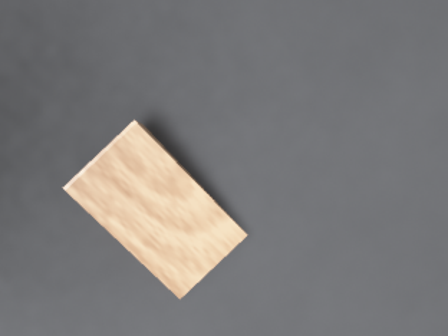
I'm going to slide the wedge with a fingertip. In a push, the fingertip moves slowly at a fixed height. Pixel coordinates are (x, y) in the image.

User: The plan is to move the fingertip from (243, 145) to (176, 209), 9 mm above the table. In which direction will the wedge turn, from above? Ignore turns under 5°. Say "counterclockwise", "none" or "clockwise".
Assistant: clockwise
